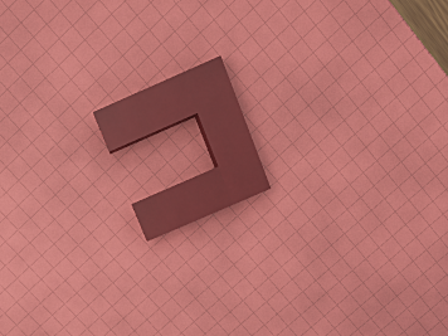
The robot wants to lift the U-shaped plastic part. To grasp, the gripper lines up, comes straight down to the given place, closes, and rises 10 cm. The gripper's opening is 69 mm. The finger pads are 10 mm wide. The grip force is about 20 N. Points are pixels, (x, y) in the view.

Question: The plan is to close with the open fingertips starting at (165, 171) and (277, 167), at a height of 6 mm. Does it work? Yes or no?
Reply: Yes
